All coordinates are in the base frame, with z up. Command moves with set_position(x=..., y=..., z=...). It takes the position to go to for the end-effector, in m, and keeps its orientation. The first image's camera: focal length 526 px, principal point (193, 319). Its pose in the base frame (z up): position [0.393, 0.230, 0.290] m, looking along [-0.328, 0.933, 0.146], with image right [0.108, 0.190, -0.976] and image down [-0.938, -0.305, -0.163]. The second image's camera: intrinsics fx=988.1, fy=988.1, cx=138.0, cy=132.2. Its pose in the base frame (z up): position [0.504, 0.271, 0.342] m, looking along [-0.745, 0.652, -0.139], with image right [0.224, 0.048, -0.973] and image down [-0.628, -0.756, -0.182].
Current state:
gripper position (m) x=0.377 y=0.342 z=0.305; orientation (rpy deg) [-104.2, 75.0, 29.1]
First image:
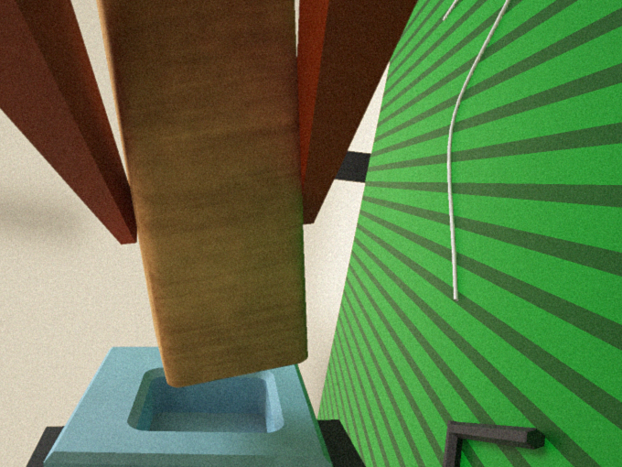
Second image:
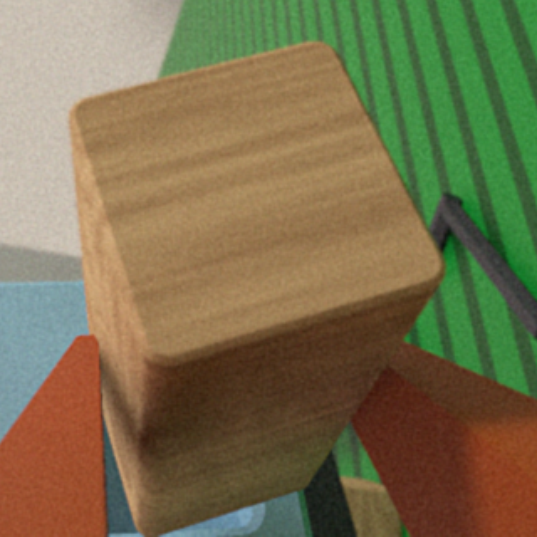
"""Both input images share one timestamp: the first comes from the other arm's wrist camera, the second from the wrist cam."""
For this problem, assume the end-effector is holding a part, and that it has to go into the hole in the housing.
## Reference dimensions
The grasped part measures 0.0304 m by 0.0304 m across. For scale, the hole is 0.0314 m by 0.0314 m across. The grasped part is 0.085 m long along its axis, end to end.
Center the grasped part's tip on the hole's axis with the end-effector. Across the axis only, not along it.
set_position(x=0.376, y=0.345, z=0.310)

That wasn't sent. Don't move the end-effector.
set_position(x=0.377, y=0.342, z=0.305)
